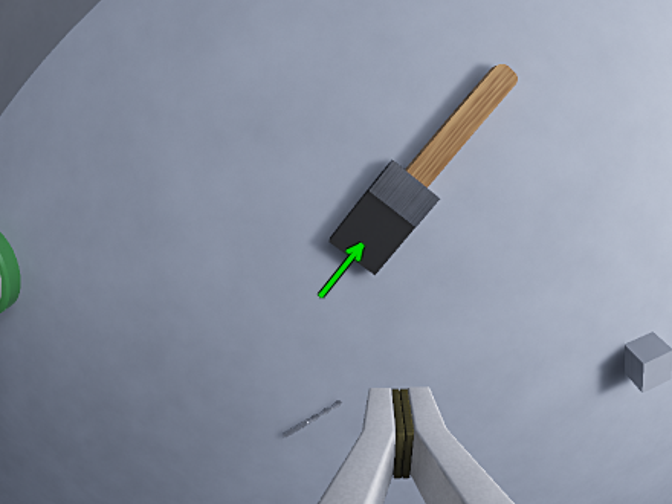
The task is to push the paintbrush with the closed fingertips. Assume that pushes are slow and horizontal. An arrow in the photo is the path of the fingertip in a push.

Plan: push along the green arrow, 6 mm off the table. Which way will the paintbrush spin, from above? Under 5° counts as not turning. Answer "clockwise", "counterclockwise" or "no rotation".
no rotation
